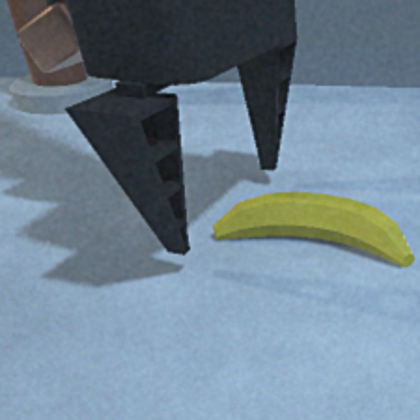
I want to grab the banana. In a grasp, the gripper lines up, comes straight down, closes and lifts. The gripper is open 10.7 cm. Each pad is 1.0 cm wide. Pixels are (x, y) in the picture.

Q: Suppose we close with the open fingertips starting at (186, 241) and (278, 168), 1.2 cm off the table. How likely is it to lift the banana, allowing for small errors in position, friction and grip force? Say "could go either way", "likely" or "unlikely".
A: unlikely
